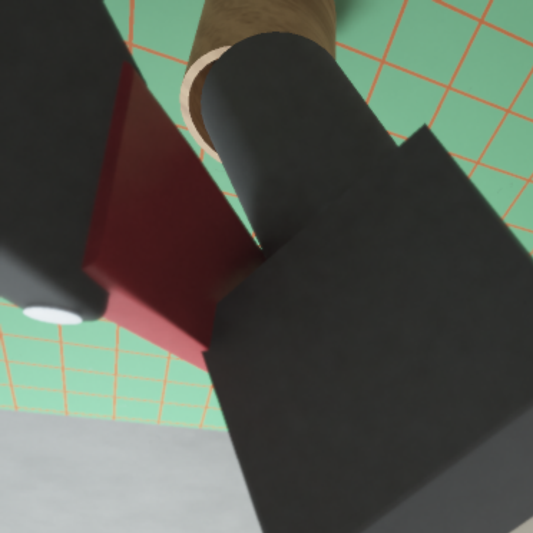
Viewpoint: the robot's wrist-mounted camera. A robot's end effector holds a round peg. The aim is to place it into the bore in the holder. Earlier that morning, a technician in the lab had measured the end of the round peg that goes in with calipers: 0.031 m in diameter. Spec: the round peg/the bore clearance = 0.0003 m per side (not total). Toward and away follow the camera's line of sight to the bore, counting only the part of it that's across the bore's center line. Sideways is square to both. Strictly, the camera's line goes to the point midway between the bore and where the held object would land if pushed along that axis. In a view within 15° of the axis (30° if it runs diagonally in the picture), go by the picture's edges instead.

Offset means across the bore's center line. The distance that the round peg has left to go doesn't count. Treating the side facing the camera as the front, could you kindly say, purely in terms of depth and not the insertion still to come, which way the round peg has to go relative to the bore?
Toward the back
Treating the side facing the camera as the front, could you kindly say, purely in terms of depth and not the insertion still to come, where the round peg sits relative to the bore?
In front of it
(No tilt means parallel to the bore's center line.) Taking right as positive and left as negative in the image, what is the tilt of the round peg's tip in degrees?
-20°
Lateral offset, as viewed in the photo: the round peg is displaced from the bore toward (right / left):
Right
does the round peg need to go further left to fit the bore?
yes
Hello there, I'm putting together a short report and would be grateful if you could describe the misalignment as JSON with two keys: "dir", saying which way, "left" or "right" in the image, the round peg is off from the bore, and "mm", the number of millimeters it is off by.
{"dir": "right", "mm": 3.5}
